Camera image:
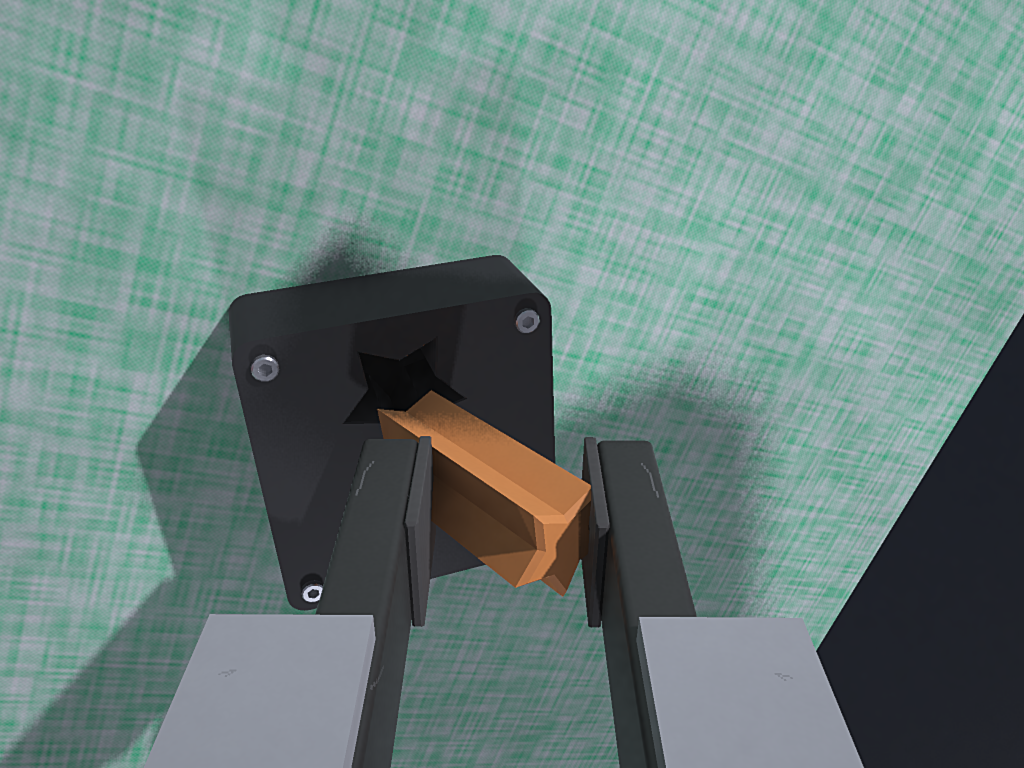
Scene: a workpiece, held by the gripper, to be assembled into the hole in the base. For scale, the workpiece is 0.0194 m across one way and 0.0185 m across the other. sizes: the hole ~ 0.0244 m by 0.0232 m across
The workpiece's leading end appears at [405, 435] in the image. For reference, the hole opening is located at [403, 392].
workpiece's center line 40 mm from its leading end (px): [538, 528]
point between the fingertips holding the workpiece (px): [507, 485]
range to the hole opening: 16.2 cm
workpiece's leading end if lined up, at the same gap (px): [409, 404]
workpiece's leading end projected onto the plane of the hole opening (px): [400, 423]
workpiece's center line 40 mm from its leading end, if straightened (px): [459, 564]

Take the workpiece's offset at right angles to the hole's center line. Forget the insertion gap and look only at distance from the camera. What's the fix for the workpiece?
Move it toward the camera.

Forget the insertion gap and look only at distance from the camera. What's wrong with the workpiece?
Too far from the camera.

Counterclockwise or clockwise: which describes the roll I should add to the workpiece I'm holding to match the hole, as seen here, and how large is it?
Counterclockwise, 3°.

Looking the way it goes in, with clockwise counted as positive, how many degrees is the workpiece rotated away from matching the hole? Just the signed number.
+3

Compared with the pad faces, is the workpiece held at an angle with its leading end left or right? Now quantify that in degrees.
left, 39°

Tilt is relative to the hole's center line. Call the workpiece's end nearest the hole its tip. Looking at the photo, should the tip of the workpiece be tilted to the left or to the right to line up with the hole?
To the right.

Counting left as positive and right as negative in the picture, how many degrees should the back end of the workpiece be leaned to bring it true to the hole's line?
20°
